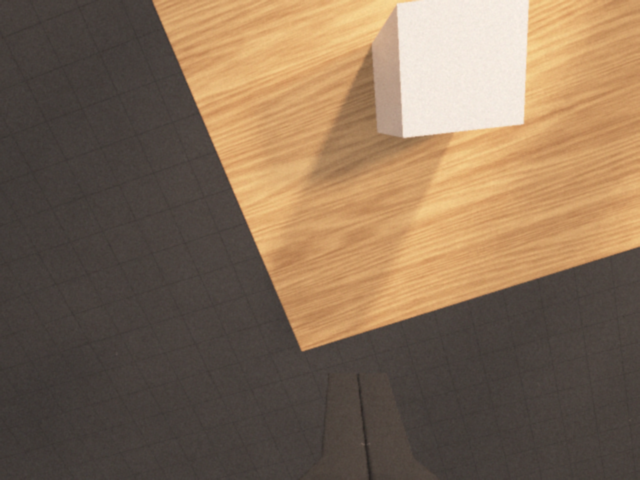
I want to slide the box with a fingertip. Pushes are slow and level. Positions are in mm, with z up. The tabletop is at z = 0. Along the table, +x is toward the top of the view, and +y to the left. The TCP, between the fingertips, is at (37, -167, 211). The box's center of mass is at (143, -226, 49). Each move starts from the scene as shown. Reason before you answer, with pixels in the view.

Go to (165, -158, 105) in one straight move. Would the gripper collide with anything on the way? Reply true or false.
Path of the gripper's tip: (355, 403) to (325, 11)
Height above the table: 211 mm to 105 mm
Nothing is in the way.
Answer: false

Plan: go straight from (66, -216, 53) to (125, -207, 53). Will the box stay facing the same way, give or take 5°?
Center of mass: (435, 77)
Path: (411, 201) to (404, 107)
Looking along the push, its line passes 21 mm left of the center of mass.
Pushing on the left turns it clockwise.
Answer: No
